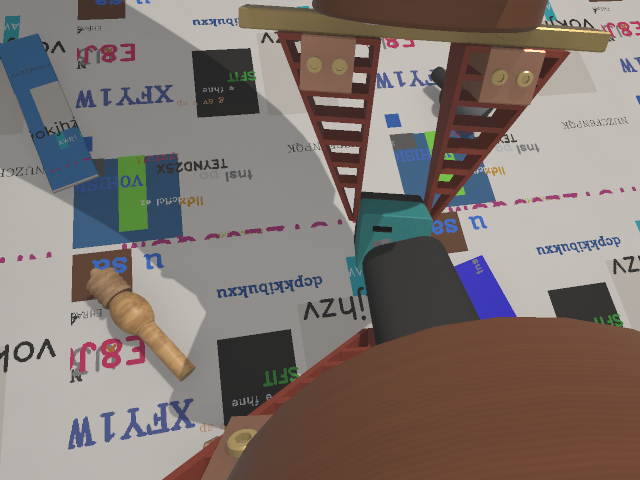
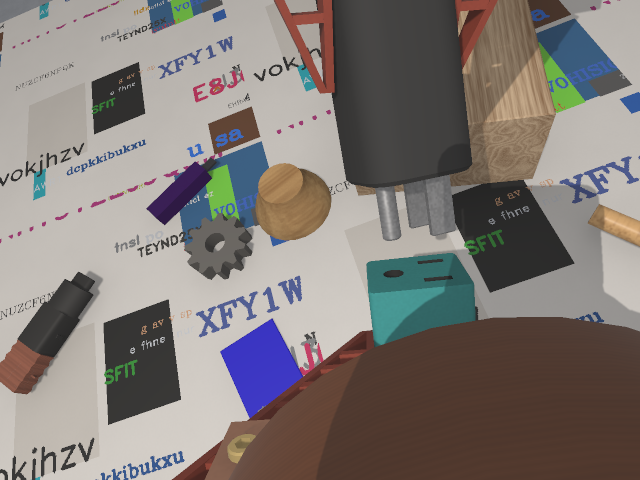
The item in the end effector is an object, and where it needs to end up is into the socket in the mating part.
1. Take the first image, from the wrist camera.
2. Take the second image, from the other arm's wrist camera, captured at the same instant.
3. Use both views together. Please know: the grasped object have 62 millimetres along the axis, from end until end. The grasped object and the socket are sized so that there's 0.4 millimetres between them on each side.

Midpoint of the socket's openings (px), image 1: (393, 245)
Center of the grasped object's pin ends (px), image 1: (398, 253)
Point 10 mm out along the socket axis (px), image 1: (397, 258)
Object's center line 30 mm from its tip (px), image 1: (416, 307)
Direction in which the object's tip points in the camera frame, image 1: [-0.02, -0.51, 0.86]
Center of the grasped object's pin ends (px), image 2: (413, 233)
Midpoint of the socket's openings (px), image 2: (415, 271)
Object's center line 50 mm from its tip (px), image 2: (384, 30)
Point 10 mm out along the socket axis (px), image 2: (412, 236)
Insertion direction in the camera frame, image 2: [0.14, 0.95, 0.29]
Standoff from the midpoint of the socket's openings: 11.7 mm
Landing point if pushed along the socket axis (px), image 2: (416, 275)
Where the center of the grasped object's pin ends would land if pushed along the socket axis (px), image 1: (394, 238)

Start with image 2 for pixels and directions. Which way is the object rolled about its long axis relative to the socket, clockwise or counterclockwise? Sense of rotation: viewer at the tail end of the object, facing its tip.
Counterclockwise

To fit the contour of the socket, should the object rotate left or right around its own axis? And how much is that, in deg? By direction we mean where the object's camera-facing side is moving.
Left, 18°

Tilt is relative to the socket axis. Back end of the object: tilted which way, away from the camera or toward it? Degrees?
Away from the camera, 4°

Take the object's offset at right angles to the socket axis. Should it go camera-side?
No.

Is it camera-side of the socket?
Yes.
